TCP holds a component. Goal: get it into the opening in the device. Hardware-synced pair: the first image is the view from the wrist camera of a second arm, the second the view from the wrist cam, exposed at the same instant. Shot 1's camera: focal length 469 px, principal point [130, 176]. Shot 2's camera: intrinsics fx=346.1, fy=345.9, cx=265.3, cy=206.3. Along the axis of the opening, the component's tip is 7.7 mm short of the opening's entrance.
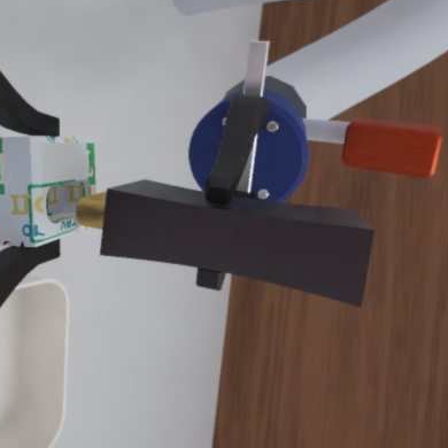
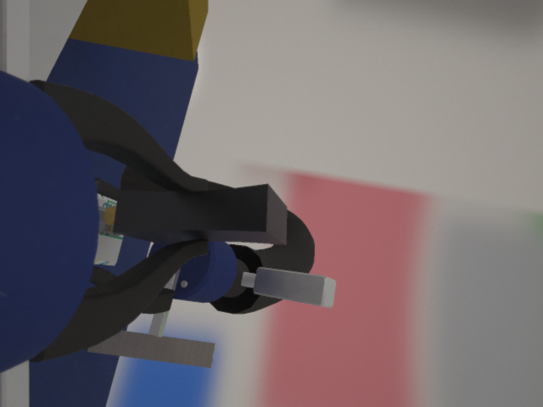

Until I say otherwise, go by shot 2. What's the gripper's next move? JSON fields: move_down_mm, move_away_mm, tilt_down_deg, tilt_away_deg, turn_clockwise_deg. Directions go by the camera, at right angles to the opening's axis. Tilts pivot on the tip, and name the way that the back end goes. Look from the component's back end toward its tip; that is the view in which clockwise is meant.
{"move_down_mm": 2.2, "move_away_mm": -0.1, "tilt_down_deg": 9, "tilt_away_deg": 4, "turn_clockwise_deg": -1}
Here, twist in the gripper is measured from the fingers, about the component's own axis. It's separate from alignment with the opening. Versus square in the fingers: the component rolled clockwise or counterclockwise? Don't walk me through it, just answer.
Clockwise
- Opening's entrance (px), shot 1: [71, 200]
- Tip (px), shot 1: [91, 207]
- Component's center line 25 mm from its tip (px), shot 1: [164, 219]
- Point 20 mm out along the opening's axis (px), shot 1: [125, 201]
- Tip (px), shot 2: [121, 220]
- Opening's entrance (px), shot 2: [107, 222]
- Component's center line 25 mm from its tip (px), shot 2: [166, 219]
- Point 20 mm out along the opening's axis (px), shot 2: [142, 228]
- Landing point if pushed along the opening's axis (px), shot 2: [108, 217]
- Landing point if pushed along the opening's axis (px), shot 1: [71, 206]
